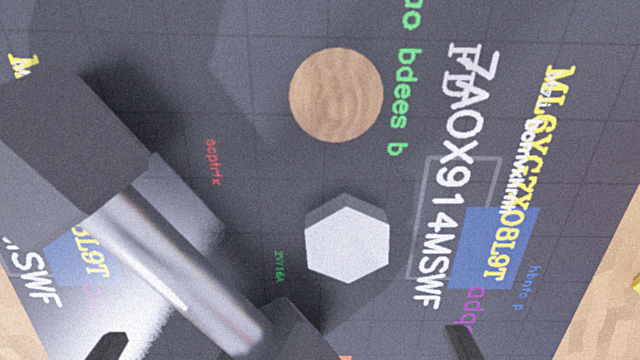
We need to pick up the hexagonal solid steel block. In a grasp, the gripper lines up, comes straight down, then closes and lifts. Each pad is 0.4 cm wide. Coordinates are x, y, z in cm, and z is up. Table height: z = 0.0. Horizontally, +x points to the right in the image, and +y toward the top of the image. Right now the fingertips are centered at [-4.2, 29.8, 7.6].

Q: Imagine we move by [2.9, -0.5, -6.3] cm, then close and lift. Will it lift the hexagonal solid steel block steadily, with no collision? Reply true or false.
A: false

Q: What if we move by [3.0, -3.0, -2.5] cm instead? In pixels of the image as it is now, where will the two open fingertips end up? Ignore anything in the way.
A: [254, 332] and [483, 327]

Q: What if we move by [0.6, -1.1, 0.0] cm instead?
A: [156, 359] and [455, 353]

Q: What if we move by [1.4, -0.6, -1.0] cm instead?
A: [191, 319] and [470, 313]

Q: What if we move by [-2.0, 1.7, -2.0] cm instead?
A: [84, 244] and [369, 239]

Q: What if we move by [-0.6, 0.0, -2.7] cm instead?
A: [149, 270] and [400, 266]

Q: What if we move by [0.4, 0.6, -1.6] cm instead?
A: [160, 280] and [441, 274]
